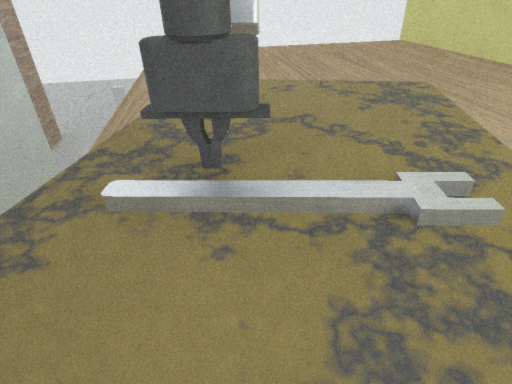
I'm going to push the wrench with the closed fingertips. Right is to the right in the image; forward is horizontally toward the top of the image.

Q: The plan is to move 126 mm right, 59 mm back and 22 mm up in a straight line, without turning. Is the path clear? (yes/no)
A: yes
